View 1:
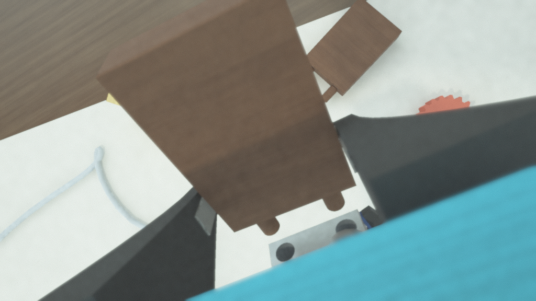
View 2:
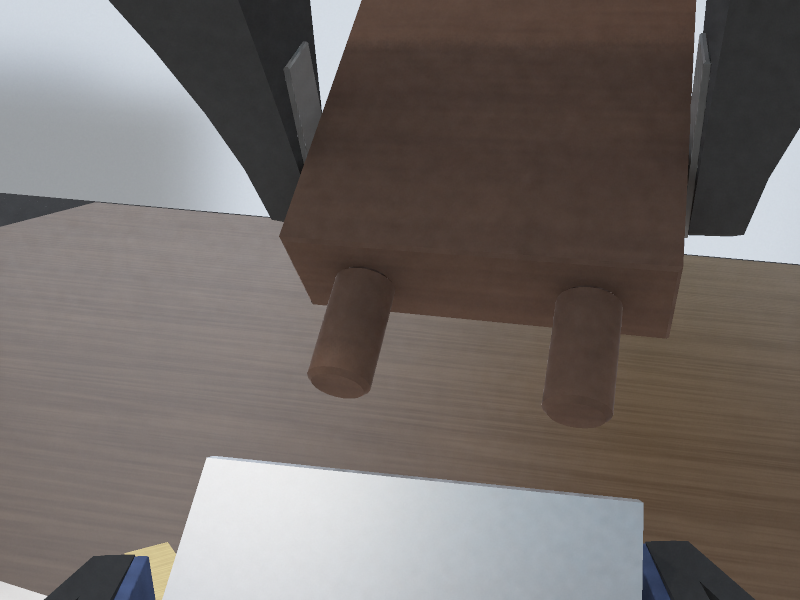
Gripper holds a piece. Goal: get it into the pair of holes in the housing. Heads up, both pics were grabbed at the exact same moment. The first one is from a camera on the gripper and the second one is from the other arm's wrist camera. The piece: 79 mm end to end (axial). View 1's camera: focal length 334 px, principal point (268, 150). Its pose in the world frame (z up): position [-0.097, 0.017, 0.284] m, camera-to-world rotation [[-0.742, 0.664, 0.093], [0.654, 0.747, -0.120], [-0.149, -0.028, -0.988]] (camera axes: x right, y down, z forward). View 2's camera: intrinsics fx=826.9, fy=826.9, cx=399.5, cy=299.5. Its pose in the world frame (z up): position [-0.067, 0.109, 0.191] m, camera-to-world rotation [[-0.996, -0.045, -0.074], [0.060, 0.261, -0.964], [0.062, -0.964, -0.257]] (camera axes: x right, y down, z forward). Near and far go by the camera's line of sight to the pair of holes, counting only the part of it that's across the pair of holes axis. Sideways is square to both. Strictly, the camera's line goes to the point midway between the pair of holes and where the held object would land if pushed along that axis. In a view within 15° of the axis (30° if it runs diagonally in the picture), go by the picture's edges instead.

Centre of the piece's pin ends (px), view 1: (303, 216)
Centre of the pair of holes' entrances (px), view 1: (314, 240)
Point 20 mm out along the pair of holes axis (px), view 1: (294, 211)
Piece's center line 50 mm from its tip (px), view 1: (243, 117)
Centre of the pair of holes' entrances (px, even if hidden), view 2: (423, 501)
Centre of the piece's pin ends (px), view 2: (452, 400)
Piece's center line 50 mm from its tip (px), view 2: (518, 64)
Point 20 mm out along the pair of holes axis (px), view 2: (452, 320)
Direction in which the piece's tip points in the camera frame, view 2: [-0.21, 0.84, -0.49]
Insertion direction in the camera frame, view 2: [-0.17, 0.83, -0.52]
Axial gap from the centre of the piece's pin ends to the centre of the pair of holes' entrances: 12.1 mm
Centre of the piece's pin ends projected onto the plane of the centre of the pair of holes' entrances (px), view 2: (435, 513)
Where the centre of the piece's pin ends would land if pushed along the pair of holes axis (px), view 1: (314, 233)

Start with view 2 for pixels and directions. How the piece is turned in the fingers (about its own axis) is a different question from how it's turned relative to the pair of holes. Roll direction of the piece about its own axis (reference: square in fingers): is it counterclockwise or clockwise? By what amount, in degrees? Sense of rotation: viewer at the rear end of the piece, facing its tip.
0 degrees

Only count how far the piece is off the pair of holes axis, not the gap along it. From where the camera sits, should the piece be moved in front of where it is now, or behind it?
in front

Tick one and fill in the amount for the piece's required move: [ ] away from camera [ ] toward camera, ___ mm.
Toward camera, 2.9 mm

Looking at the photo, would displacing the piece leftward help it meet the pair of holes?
Yes

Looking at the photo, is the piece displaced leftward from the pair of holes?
No

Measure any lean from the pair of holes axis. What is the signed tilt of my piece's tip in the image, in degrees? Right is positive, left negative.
-2°

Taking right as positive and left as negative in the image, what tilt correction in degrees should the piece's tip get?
2°

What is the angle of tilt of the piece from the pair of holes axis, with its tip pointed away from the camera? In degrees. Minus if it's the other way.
2

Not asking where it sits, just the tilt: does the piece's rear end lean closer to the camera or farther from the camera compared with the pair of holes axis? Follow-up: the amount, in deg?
Closer, 2 degrees
